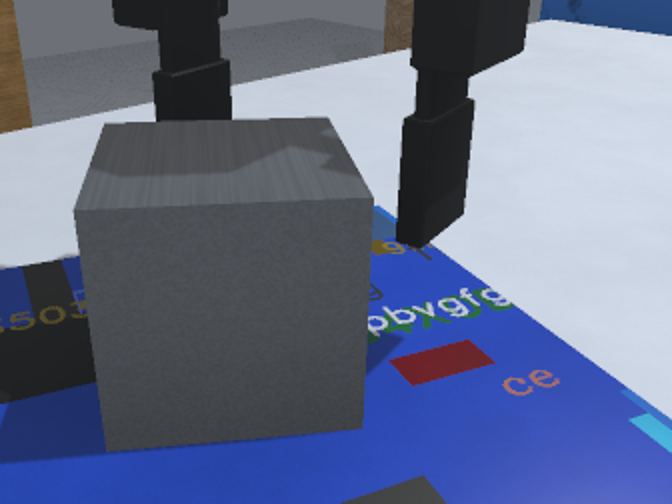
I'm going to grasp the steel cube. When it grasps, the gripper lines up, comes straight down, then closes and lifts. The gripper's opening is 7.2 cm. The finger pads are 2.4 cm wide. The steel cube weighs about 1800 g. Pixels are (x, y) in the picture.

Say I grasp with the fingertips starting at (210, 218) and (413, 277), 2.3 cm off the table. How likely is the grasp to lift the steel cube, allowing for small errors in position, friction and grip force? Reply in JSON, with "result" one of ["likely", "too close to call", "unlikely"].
{"result": "unlikely"}
